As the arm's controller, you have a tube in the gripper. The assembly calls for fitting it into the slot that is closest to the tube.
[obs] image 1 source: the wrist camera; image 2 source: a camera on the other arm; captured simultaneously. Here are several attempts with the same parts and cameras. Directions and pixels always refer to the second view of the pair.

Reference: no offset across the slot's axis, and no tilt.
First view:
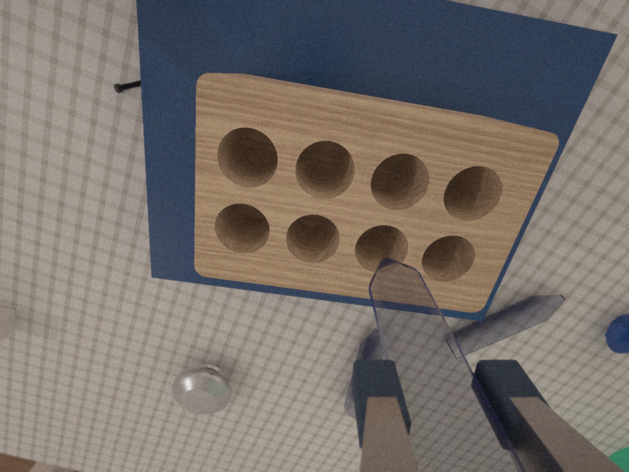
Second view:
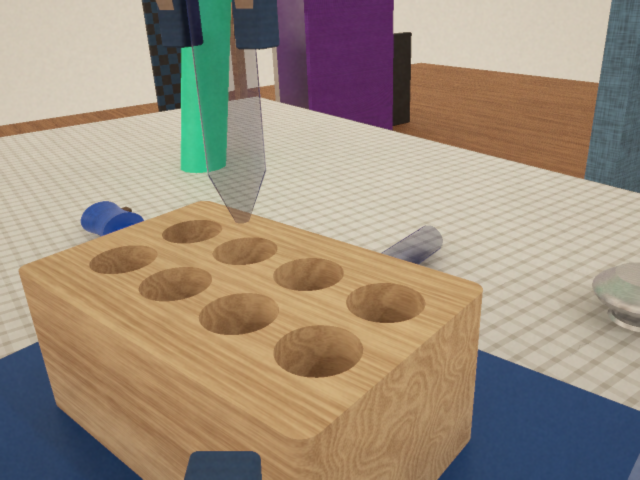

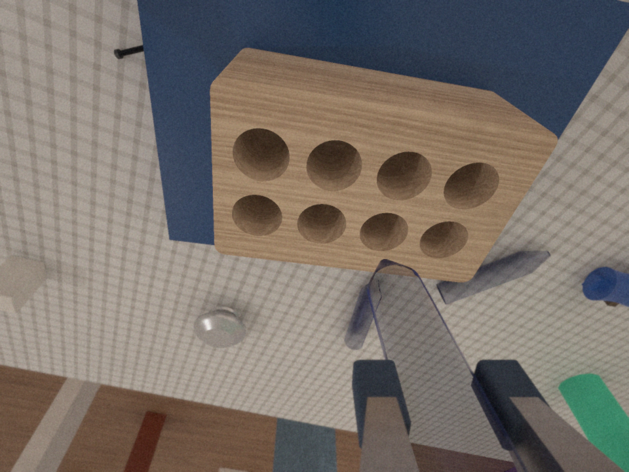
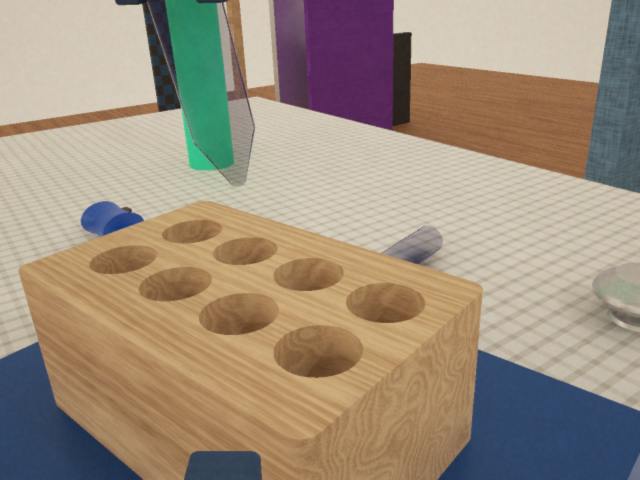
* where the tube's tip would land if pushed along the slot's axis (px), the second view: (246, 259)
